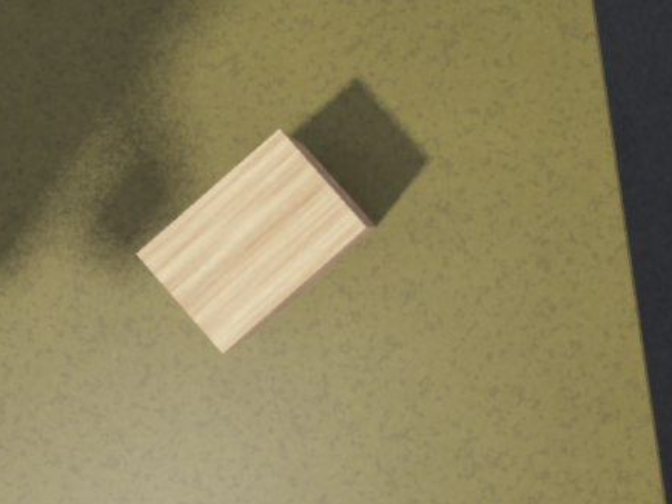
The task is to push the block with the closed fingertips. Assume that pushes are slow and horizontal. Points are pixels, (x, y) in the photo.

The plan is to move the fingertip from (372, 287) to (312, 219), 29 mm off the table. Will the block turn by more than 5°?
Yes
